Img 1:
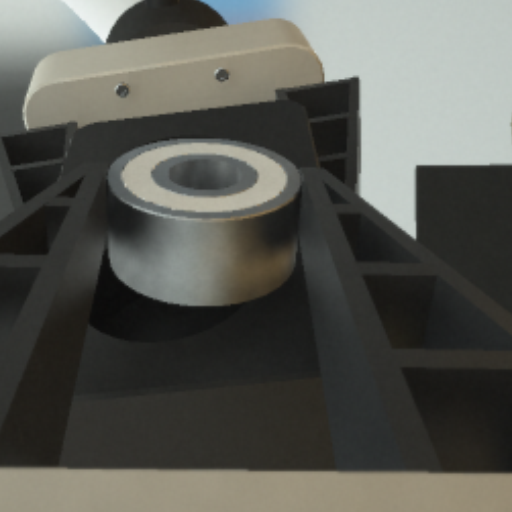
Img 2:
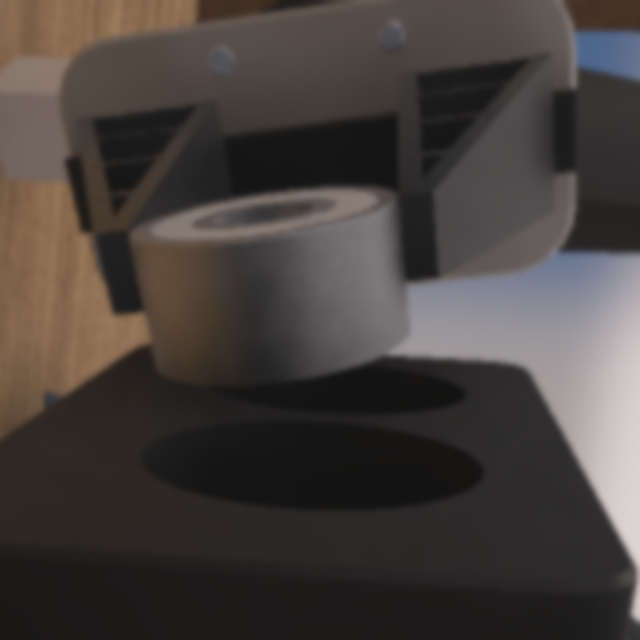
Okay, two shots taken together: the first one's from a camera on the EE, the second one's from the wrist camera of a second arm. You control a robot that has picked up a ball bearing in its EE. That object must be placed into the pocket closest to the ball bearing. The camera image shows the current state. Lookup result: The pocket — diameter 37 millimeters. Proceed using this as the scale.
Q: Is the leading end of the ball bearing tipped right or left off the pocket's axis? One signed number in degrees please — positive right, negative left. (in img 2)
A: 10
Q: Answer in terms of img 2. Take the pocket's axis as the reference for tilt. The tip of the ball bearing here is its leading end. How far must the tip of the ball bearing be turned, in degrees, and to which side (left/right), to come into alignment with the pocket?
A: 10 degrees, left
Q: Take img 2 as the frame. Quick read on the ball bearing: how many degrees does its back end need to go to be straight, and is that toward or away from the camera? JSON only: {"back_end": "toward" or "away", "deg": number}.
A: {"back_end": "away", "deg": 6}
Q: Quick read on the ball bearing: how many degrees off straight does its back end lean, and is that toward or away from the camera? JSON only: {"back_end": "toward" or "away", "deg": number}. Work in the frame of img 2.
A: {"back_end": "toward", "deg": 6}
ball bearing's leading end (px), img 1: (203, 254)
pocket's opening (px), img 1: (167, 277)
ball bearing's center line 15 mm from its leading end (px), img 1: (204, 184)
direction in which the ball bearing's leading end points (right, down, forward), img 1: [-0.04, 0.87, 0.50]
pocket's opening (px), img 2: (337, 385)
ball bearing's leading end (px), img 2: (282, 344)
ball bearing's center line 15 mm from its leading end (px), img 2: (266, 231)
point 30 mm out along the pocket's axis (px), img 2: (348, 150)
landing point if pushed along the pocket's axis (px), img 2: (281, 382)
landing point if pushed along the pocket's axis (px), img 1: (206, 274)
